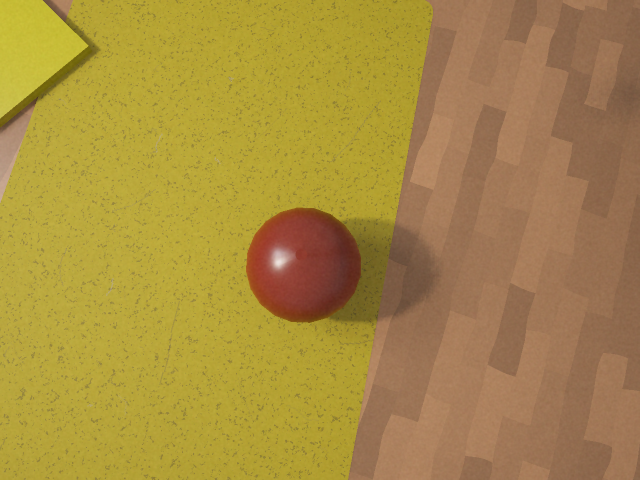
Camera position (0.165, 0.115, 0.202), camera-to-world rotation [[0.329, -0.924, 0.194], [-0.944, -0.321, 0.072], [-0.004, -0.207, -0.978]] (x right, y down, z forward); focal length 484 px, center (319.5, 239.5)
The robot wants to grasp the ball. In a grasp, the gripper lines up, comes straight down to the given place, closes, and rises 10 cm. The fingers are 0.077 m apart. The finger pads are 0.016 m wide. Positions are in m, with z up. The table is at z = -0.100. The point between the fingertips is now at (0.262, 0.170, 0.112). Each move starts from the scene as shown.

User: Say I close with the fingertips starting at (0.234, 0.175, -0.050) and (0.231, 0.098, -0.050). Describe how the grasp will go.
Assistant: A finger catches its edge, and pushes it aside.

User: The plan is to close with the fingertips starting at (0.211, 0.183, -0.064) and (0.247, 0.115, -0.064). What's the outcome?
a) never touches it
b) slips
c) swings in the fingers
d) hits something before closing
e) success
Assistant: b

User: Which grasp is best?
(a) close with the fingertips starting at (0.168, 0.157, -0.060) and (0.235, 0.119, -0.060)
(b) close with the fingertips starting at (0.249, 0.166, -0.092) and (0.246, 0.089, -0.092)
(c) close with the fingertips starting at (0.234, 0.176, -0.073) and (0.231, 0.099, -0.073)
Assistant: (a)

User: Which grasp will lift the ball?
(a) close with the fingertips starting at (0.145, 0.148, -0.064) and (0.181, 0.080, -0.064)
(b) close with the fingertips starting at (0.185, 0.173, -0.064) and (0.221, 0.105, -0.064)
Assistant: (b)

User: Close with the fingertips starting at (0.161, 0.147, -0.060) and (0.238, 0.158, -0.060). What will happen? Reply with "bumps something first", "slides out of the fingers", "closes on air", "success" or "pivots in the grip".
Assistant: success
